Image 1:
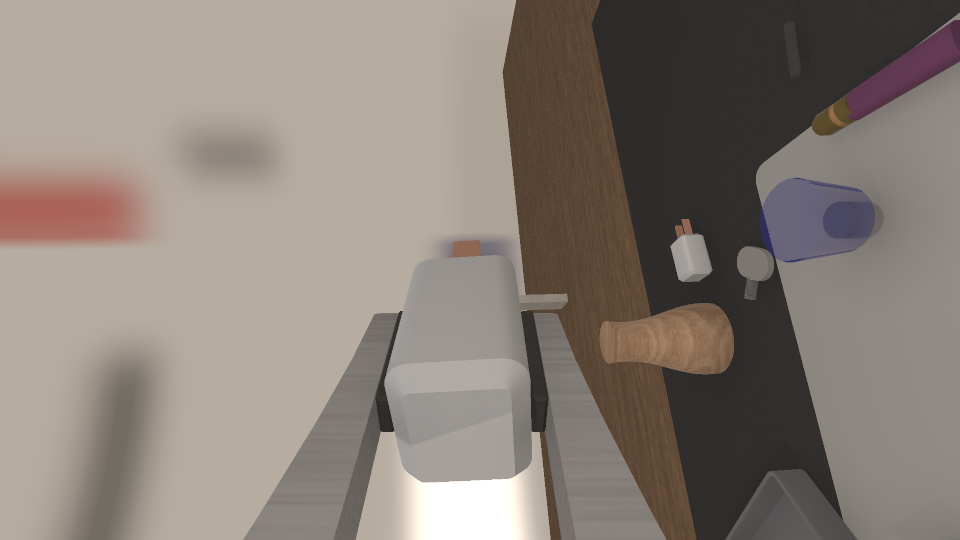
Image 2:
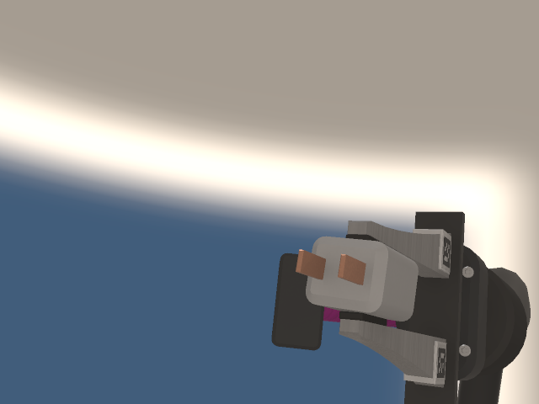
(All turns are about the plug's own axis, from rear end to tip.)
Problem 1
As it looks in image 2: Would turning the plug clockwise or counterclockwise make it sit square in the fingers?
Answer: counterclockwise
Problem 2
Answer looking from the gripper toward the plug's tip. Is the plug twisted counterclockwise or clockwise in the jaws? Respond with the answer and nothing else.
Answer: counterclockwise
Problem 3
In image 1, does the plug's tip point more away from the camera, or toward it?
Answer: away
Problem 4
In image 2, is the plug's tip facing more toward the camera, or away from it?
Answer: toward
